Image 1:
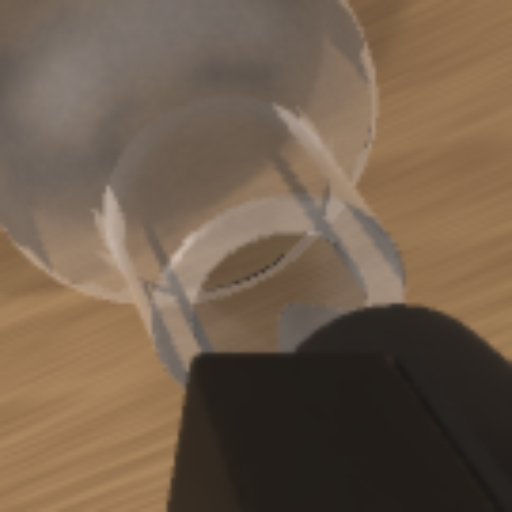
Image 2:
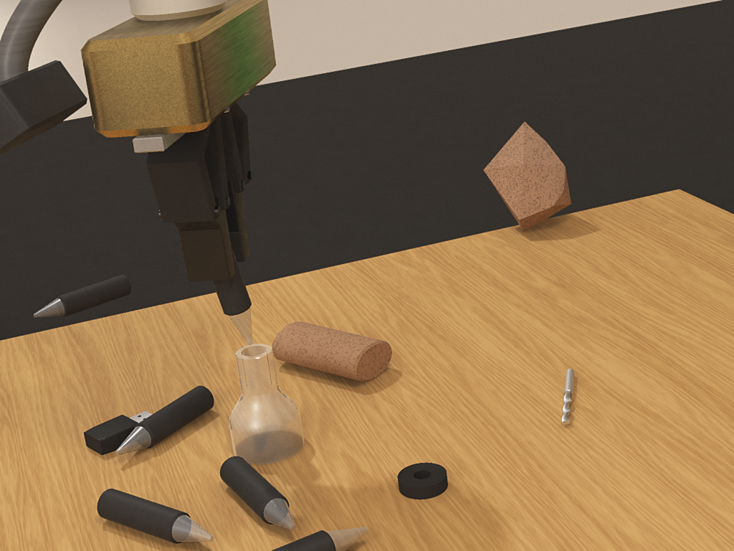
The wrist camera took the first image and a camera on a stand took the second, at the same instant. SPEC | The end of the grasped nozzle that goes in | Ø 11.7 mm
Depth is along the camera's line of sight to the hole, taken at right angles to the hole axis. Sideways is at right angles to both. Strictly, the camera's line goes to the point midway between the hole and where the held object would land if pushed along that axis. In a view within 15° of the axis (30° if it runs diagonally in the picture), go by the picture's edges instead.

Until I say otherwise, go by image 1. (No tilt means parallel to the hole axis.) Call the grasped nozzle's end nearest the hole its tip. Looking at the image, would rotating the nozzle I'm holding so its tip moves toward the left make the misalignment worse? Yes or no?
Yes
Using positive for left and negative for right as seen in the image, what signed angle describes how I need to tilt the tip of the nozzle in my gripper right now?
-4°
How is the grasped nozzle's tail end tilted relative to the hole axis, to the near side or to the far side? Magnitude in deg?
9 degrees to the near side
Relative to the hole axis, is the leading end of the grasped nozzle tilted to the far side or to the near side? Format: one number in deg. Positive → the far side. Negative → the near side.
9
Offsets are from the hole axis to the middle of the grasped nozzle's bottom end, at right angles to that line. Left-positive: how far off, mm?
-1 mm
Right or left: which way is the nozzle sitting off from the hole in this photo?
right
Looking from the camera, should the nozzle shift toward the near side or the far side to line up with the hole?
Far side
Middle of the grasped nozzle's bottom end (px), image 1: (296, 318)
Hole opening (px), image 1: (279, 309)
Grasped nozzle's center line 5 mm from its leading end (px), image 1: (316, 340)
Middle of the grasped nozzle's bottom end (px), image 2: (250, 344)
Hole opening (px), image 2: (253, 350)
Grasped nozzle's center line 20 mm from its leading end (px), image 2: (237, 306)
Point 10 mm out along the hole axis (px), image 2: (250, 331)
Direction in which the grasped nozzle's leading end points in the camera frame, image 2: [0.29, 0.90, 0.33]
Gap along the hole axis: 3 mm
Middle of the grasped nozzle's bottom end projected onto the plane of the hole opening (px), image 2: (251, 350)
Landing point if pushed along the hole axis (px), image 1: (283, 296)
